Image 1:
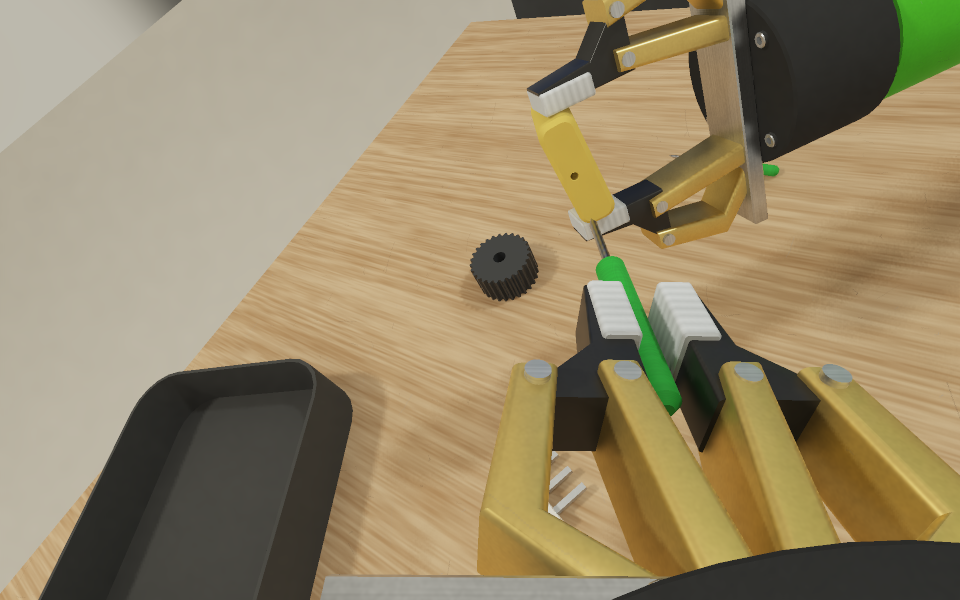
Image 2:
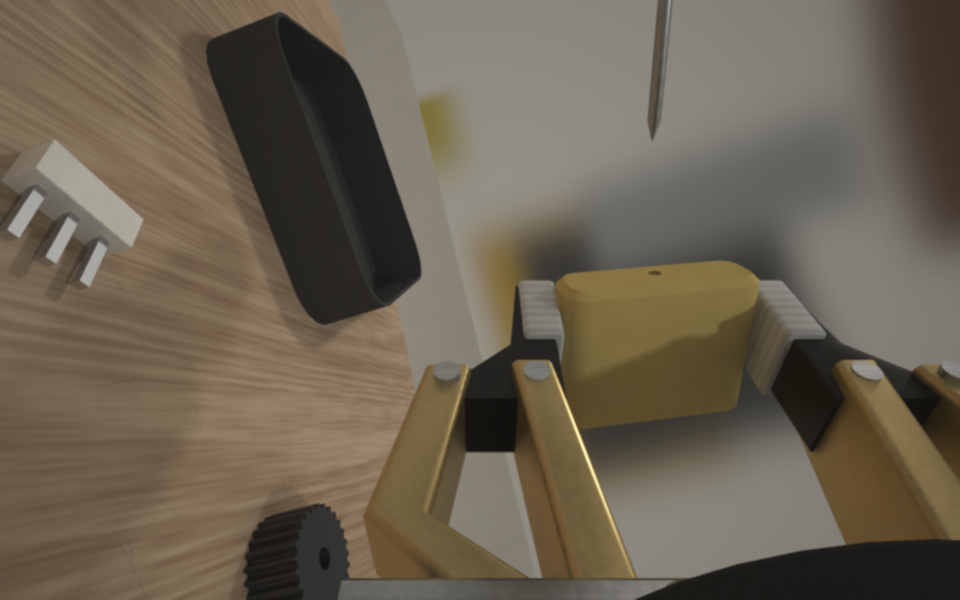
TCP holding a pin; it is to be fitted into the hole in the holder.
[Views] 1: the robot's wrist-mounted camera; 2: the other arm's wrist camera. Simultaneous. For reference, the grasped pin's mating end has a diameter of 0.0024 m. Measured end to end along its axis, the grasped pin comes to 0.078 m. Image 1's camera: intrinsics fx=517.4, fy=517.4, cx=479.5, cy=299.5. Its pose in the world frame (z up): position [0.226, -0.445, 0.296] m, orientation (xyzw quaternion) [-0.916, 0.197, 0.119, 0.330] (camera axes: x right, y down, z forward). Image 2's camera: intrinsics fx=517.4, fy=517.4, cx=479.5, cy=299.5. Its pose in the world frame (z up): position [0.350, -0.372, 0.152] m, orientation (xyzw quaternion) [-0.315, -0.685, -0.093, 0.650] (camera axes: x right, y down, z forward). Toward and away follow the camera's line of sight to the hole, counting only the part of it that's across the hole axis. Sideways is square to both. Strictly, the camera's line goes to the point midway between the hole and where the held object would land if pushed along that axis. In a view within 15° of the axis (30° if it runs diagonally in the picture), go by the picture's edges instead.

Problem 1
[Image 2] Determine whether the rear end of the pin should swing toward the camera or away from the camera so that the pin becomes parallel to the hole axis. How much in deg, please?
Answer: 0°
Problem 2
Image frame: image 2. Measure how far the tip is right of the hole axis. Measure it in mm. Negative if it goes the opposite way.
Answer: -2.8
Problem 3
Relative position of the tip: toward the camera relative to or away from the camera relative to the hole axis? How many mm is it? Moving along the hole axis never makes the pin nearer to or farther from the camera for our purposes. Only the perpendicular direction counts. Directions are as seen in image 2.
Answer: 1.1 mm toward
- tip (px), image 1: (591, 218)
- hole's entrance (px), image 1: (574, 176)
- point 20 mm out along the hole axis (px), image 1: (584, 201)
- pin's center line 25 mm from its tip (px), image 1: (607, 261)
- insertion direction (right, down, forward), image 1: [-0.01, -0.59, 0.81]
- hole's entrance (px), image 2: (654, 272)
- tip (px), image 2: (652, 140)
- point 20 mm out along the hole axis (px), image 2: (664, 175)
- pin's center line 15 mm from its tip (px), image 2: (660, 52)
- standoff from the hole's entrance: 26.5 mm
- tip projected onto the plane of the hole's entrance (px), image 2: (639, 273)
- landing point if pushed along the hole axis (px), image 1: (577, 183)
